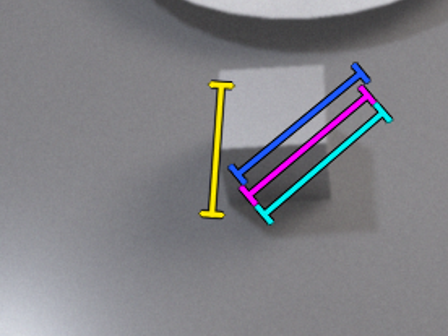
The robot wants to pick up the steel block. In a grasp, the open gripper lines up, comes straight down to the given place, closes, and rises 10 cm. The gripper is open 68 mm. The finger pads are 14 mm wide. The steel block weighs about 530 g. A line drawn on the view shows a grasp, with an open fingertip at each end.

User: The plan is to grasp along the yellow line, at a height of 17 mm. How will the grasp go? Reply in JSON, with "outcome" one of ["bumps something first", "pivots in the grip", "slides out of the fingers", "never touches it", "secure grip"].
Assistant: {"outcome": "secure grip"}
